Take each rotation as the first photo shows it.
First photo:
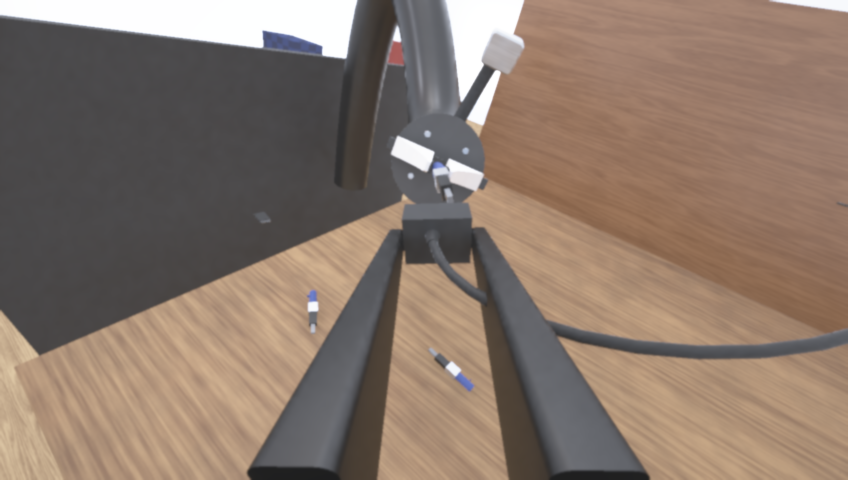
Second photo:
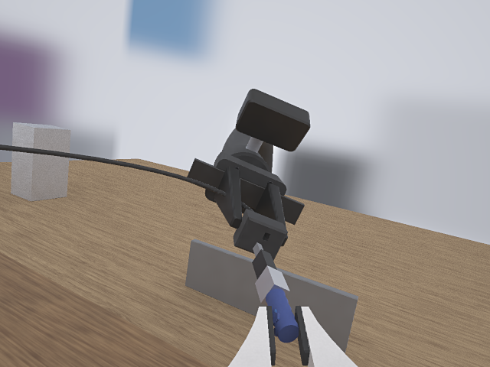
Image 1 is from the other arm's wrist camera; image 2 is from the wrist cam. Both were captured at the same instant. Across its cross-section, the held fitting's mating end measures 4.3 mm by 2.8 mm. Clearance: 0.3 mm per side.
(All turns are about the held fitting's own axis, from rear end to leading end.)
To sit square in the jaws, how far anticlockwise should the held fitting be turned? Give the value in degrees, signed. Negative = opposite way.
-32
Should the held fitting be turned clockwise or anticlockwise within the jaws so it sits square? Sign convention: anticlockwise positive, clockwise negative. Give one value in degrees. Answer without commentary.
-32
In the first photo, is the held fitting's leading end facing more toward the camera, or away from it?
Toward
